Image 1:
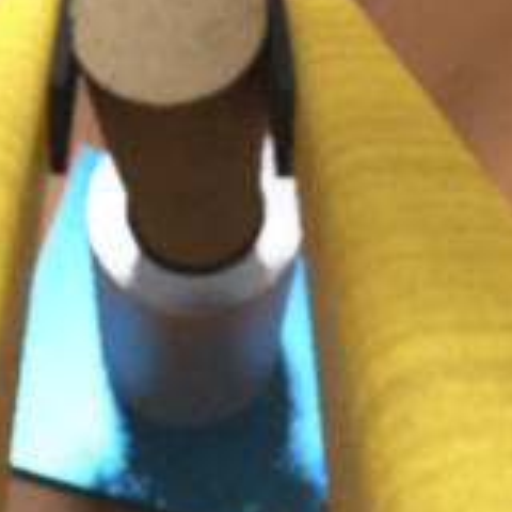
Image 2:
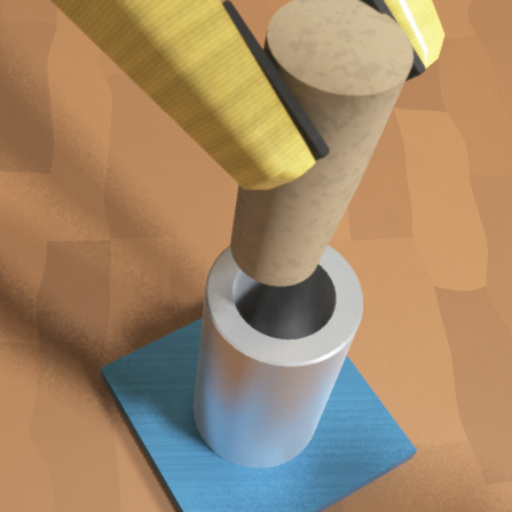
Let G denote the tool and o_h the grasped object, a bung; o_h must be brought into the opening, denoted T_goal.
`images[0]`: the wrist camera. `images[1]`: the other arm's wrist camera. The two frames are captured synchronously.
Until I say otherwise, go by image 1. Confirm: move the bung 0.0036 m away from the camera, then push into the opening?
No. Tilt the bung's upper end 5 degrees right, pivoting on its leading end. Then make that move, and push it straight in.
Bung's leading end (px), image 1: [196, 205]
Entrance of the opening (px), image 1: [195, 207]
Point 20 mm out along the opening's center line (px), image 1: [199, 134]
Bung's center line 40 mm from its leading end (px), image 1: [168, 23]
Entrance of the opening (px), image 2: [284, 293]
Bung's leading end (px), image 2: [274, 249]
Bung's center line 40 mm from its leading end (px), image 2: [337, 51]
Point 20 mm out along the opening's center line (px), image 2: [302, 223]
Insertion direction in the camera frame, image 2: [-0.03, 0.53, 0.85]
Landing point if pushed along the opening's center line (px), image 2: [268, 280]
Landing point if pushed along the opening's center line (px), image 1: [195, 236]
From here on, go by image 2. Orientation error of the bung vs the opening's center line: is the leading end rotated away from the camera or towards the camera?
Towards
